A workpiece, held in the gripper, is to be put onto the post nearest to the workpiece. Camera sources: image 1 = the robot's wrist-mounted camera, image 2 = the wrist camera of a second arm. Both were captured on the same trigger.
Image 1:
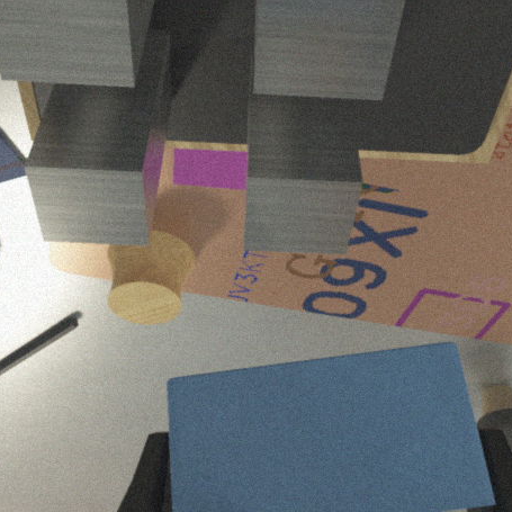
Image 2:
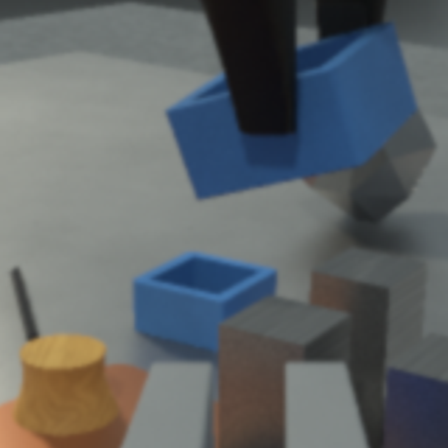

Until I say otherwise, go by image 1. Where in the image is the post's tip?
(299, 218)

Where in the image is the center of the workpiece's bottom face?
(311, 384)

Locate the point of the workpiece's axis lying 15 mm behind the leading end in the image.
(325, 488)

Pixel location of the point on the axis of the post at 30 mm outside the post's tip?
(305, 347)

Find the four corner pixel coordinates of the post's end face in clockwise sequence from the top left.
(247, 177), (362, 182), (346, 254), (243, 250)

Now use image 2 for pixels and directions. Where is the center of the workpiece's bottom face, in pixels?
(310, 153)

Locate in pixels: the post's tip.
(285, 318)

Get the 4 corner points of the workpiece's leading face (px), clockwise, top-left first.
(193, 201), (265, 143), (420, 107), (363, 165)

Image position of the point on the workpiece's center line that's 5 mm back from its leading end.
(302, 131)

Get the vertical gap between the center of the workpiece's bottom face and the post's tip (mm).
39.8 mm

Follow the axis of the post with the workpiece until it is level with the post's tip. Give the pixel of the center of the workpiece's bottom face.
(304, 323)

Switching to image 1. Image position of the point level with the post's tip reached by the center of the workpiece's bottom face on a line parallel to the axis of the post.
(302, 201)

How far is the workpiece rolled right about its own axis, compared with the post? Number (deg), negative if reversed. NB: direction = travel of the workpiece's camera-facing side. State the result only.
-8.0

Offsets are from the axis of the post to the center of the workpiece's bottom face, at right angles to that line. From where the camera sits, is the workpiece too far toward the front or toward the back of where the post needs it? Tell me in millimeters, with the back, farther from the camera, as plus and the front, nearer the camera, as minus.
-5.0 mm

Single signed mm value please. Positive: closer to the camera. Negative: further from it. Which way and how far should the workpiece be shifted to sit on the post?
-5.0

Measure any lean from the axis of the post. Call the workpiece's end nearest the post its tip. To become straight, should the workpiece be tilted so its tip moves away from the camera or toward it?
It should be tilted so its tip moves away from the camera.

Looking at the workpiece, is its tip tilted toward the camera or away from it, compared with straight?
toward

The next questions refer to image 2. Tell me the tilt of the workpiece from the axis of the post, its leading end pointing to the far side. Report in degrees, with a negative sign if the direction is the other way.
-1.7

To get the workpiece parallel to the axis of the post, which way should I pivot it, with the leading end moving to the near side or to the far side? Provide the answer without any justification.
Far side

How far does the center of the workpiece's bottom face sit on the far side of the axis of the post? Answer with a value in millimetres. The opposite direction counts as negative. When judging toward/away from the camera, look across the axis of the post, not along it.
-2.5

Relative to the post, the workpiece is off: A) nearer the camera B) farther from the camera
A
